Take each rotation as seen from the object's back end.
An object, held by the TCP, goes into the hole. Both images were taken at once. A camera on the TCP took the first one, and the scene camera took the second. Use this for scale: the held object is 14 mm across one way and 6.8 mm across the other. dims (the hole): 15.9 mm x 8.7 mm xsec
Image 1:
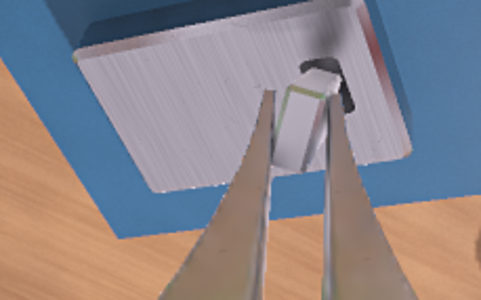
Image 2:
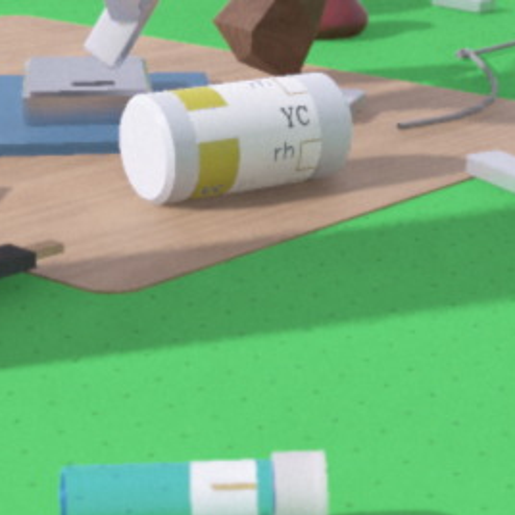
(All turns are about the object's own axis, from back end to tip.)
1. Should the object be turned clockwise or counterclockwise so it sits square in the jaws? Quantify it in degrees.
Counterclockwise, 13°
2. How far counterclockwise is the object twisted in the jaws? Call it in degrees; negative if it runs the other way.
-13
